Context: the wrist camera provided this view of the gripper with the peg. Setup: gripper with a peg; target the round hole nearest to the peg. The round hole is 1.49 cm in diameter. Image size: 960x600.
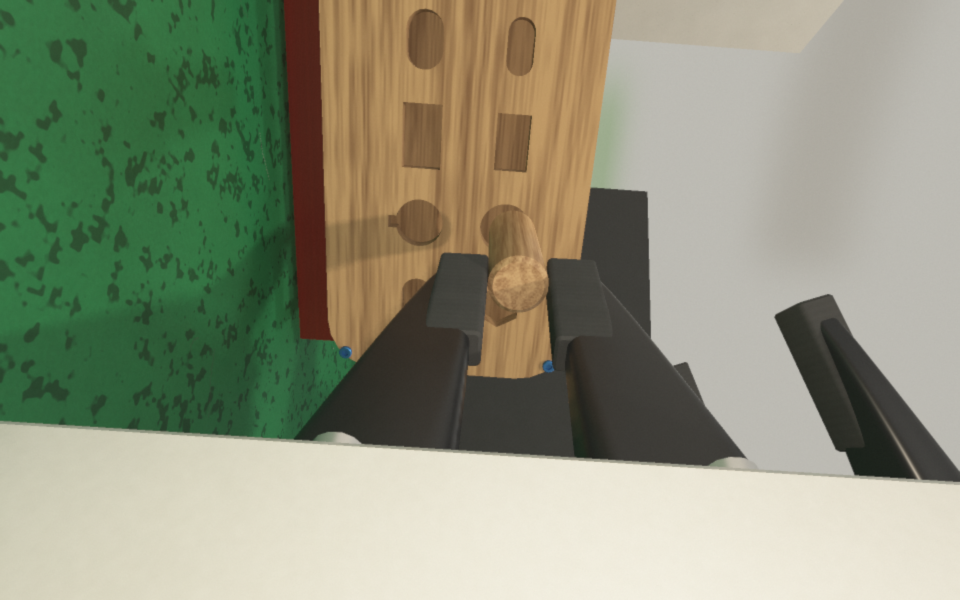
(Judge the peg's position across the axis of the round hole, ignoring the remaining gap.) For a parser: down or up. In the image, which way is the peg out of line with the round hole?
up
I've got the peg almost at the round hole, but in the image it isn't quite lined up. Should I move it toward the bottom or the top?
bottom
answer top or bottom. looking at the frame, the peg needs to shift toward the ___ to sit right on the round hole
bottom
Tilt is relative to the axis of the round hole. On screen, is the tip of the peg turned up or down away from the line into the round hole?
up
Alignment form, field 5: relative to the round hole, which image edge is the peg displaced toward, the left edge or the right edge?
Right edge
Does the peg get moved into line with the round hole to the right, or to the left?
left
